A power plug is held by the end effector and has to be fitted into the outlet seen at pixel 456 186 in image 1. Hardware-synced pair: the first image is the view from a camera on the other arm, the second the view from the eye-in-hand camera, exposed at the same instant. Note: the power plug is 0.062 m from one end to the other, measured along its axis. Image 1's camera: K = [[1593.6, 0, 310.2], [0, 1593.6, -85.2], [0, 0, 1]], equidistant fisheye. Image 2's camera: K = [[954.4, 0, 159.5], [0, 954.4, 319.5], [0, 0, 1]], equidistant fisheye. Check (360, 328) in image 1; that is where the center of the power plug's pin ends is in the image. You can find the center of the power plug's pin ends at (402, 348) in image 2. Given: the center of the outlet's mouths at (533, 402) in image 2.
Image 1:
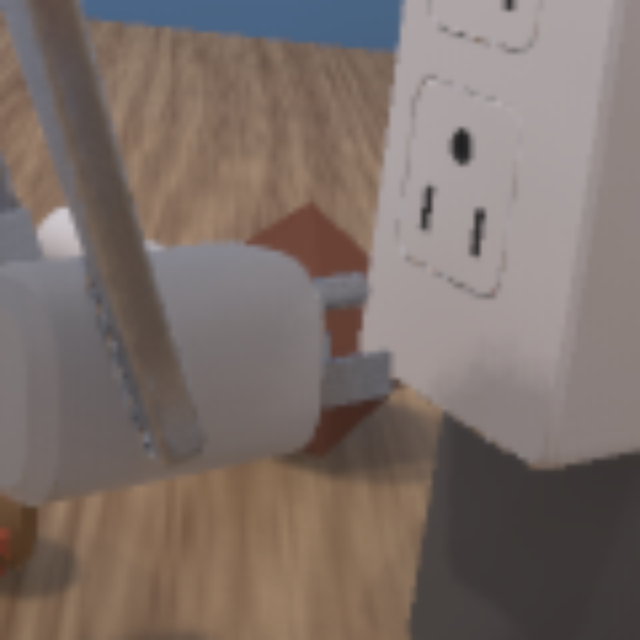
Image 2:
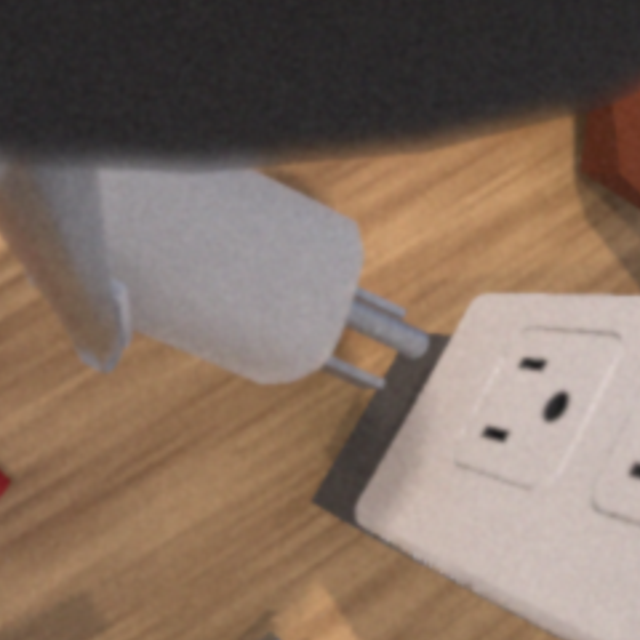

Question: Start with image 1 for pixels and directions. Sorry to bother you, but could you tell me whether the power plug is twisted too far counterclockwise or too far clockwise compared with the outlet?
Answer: Counterclockwise

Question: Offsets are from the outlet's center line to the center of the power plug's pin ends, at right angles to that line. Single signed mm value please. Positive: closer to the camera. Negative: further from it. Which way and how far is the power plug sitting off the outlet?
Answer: -7

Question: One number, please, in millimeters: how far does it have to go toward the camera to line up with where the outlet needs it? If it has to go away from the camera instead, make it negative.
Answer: +7 mm

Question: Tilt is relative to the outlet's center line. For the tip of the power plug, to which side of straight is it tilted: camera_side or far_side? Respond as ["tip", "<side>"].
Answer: ["tip", "far_side"]

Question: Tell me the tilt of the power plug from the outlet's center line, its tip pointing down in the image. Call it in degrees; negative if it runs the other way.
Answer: -2.9

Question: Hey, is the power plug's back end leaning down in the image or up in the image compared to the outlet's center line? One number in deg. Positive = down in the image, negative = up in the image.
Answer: +2.9
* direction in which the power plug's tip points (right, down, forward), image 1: [0.75, 0.04, 0.66]
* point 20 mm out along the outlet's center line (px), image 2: (441, 333)
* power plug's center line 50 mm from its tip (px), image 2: (129, 223)
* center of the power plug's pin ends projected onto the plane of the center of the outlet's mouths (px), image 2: (461, 391)
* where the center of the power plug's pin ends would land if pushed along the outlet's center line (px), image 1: (439, 320)
